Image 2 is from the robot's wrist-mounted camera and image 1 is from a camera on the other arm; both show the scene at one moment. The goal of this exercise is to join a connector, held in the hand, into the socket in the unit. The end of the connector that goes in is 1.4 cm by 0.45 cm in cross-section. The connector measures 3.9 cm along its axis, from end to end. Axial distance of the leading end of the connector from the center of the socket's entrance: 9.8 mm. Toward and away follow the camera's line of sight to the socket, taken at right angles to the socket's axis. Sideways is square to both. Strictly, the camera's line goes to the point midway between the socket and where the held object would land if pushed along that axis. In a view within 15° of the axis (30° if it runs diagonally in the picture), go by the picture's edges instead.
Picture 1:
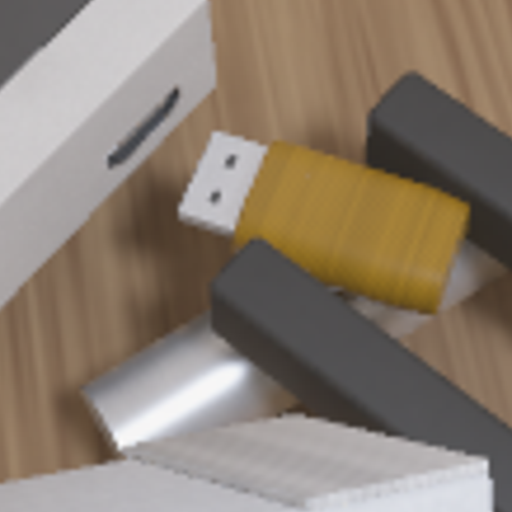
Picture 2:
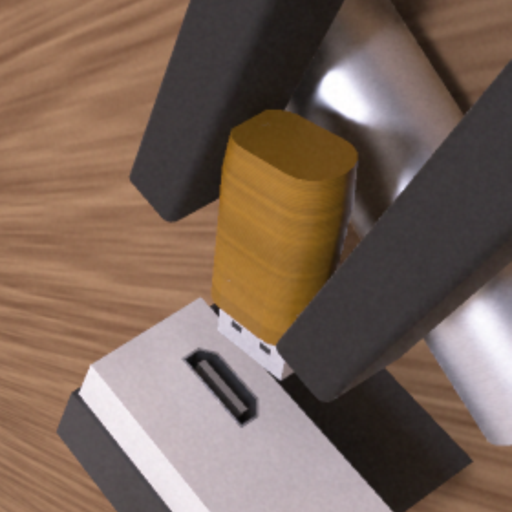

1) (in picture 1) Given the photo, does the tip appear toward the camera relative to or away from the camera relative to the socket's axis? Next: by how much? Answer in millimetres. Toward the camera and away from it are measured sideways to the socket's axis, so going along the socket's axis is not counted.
3 mm away
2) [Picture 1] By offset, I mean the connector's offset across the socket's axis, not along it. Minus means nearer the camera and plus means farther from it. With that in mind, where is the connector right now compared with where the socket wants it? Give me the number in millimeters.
+3 mm
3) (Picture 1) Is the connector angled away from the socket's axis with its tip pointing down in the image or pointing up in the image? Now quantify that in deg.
18.6° down
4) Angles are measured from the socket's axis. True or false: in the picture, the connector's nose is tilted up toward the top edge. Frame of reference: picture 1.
False
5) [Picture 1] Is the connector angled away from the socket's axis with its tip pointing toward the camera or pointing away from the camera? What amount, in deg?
5.1° toward
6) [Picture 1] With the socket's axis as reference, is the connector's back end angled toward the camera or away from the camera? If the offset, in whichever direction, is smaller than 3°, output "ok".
Away
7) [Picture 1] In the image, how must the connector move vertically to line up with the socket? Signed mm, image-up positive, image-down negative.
+1 mm
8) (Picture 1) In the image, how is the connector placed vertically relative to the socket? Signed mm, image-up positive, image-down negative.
-1 mm
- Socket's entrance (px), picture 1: x=144, y=129
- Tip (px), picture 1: x=196, y=177
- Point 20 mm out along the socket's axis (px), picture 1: x=249, y=209
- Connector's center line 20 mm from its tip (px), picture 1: x=327, y=219
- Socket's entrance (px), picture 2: x=224, y=384
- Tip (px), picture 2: x=258, y=348
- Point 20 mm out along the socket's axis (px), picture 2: x=268, y=327
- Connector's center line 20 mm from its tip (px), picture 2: x=274, y=255
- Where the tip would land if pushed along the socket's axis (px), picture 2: x=238, y=375
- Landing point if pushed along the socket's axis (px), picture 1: x=146, y=139
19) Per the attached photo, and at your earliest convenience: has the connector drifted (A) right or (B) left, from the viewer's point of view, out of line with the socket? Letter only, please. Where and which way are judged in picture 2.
A
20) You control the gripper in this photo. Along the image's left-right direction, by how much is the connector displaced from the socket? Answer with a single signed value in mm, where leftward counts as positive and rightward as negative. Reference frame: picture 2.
-1 mm
